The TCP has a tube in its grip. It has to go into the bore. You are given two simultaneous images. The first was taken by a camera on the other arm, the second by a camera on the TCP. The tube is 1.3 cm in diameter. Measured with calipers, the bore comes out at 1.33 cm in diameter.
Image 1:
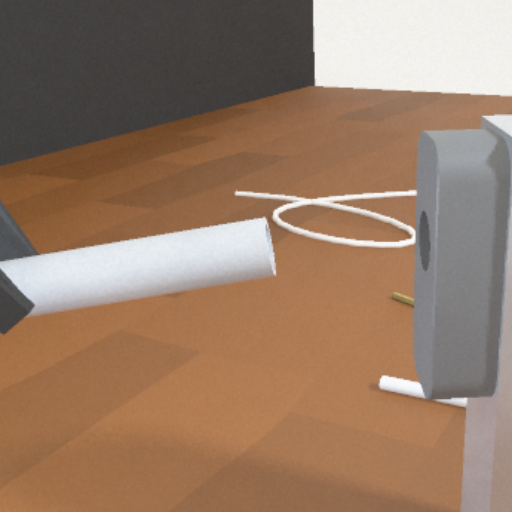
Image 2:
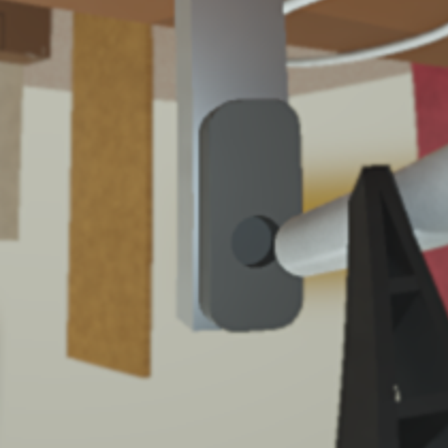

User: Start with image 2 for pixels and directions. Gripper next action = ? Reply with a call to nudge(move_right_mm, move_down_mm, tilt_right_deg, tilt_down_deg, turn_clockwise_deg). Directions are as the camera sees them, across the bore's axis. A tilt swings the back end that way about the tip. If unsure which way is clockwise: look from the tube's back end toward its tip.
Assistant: nudge(-1.5, 0.3, -1, 8, 0)
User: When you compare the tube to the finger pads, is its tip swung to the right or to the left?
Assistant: left
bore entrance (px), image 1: (424,241)
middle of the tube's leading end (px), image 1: (270,246)
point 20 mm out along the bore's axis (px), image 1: (333,244)
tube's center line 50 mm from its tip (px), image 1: (46,284)
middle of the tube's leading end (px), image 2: (304,245)
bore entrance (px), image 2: (257,241)
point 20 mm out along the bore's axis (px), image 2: (279,244)
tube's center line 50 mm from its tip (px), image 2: (410,210)
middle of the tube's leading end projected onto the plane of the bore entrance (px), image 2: (262,240)
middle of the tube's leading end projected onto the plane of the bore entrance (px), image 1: (423,240)
